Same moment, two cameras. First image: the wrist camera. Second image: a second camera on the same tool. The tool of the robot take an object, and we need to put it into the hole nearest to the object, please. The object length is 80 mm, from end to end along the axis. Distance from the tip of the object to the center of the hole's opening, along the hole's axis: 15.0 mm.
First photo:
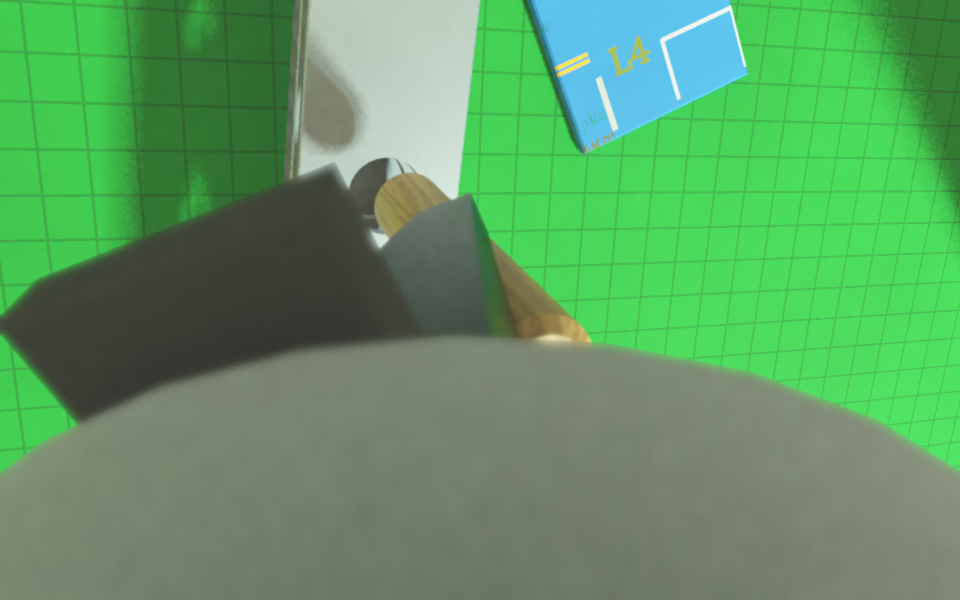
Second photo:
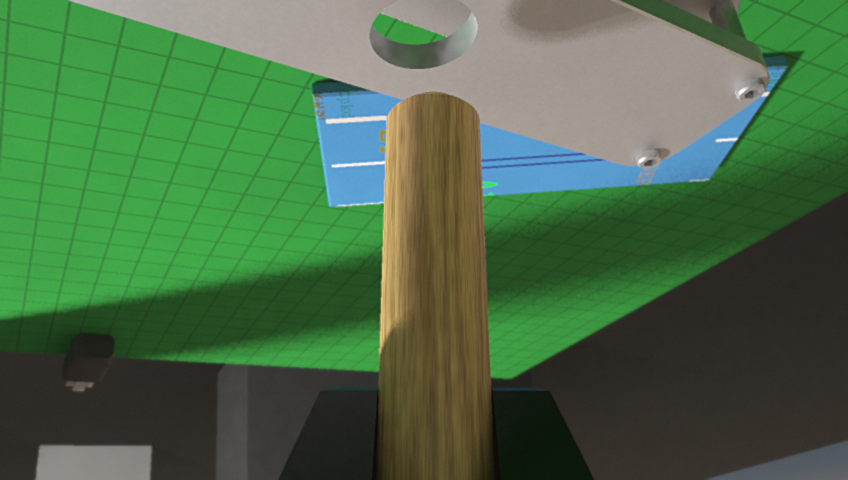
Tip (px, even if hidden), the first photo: [406, 204]
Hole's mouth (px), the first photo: [386, 196]
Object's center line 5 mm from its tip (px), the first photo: [411, 210]
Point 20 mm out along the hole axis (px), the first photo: [404, 211]
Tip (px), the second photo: [433, 113]
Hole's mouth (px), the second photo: [423, 34]
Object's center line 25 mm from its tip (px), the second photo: [433, 252]
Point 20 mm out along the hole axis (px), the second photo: [436, 133]
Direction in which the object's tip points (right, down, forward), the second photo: [0.00, -0.88, 0.48]
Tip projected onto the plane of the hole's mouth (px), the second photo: [423, 40]
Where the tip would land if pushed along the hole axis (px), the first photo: [393, 193]
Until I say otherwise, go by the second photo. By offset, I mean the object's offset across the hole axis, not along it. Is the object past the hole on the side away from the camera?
Yes
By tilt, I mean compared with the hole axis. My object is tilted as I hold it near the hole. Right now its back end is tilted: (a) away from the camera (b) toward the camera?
b
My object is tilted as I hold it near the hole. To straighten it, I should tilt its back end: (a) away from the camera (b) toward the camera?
a
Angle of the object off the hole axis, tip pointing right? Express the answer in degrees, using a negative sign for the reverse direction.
5.6
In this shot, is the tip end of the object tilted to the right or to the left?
It's tilted to the right.
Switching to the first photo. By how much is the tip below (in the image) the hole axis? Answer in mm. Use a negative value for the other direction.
-0.7
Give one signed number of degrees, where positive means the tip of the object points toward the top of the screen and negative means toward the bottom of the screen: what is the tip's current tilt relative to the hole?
6.1
